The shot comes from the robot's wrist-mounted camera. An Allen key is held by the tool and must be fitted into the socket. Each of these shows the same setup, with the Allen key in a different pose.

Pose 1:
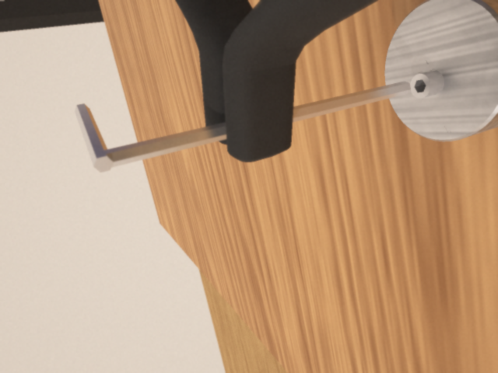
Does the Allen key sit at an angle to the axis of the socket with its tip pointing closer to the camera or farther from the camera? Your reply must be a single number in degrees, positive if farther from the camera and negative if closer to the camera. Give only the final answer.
+1
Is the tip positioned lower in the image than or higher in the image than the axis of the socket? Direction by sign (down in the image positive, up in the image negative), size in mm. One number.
-0.5
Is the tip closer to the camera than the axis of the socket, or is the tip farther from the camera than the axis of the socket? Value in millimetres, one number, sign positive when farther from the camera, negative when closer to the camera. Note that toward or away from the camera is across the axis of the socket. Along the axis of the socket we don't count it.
+1.3
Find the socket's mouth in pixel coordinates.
[420, 86]

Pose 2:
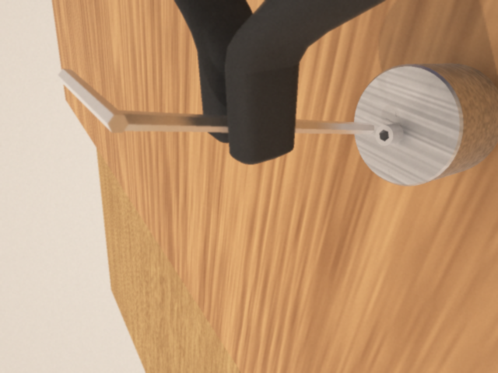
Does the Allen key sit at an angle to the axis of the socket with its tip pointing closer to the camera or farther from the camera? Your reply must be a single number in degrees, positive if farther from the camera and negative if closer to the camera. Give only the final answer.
+9
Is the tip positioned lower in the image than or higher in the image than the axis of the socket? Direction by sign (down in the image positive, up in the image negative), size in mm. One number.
-2.6
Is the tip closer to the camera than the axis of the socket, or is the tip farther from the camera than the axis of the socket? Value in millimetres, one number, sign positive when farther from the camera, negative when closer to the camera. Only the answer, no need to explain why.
+0.5
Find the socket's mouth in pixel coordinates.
[384, 135]

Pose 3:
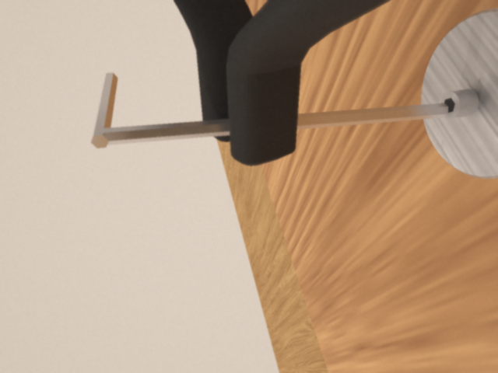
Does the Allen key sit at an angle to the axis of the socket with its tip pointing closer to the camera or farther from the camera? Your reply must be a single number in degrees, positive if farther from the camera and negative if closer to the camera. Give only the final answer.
-3
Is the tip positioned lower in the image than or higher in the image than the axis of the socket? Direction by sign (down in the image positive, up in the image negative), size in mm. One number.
+0.9
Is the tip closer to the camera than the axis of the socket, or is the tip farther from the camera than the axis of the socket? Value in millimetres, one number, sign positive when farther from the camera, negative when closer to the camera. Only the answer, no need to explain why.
+1.1
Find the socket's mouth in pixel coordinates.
[448, 105]

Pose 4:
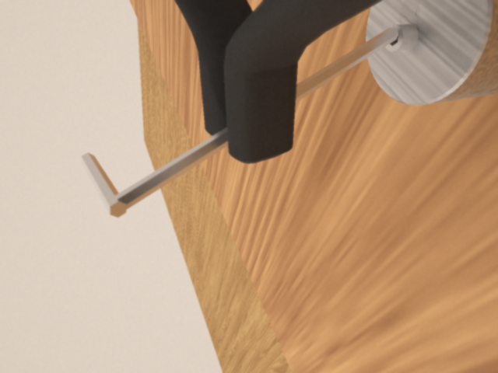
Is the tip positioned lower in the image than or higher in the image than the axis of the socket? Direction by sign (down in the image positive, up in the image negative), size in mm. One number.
-1.2
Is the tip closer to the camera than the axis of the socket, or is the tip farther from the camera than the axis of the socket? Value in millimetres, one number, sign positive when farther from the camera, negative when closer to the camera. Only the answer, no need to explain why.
-0.9
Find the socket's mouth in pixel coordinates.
[393, 38]

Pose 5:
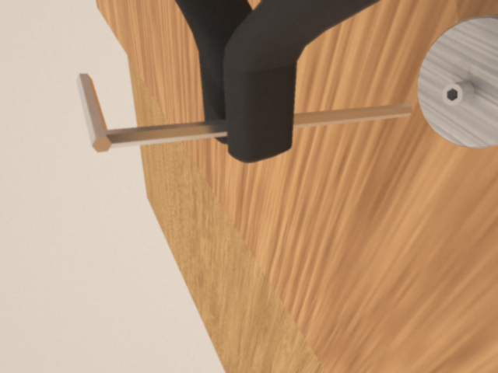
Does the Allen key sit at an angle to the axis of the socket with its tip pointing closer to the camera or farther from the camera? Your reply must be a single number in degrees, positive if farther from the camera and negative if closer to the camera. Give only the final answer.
0
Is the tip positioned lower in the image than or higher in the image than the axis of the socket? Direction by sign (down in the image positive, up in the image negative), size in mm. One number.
+1.1
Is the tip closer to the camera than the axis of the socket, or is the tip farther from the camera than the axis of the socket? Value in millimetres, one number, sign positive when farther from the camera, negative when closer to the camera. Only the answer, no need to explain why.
-0.9
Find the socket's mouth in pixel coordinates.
[452, 94]

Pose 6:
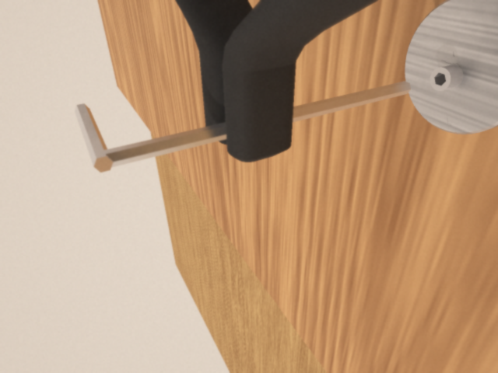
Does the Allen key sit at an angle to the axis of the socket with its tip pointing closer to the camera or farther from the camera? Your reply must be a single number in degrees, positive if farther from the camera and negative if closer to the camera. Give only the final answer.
0
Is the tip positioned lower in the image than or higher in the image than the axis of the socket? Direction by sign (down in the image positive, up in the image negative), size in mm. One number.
0.0
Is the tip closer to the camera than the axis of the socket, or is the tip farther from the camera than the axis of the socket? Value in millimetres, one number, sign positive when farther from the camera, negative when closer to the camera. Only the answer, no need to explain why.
0.0
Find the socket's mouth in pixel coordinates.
[440, 79]

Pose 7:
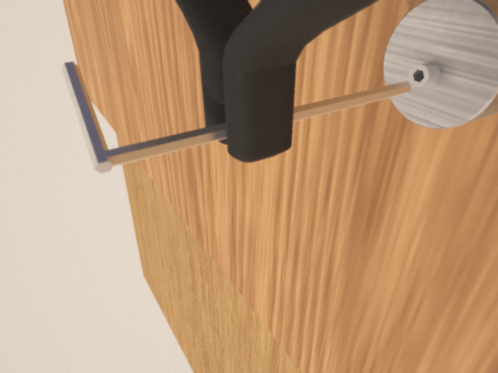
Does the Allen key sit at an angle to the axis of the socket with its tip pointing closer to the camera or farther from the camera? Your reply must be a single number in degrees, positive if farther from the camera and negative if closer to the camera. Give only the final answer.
-5
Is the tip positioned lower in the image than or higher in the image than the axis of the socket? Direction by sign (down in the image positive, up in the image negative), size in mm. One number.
+2.2
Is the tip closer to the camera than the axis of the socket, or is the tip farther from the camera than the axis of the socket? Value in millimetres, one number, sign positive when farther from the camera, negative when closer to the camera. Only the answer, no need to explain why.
-4.4
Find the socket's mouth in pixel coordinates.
[418, 75]
